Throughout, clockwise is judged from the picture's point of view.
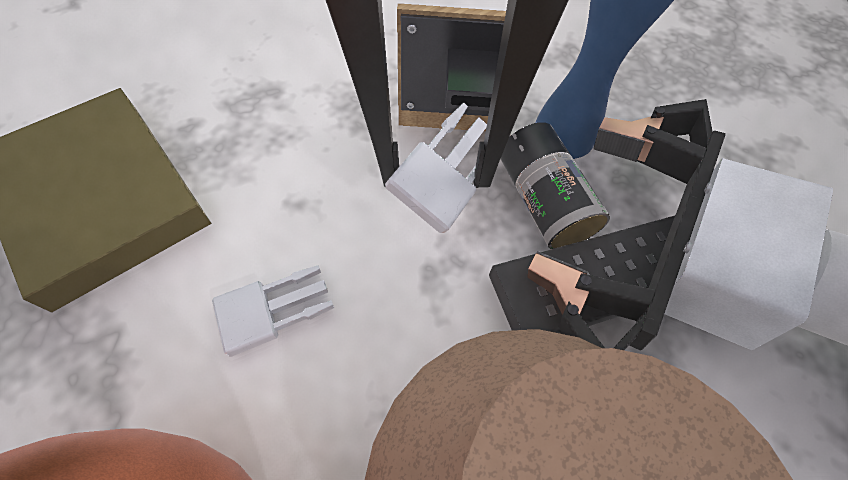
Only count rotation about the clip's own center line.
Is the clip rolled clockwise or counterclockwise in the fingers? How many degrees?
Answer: 25° clockwise
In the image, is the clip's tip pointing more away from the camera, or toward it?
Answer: away
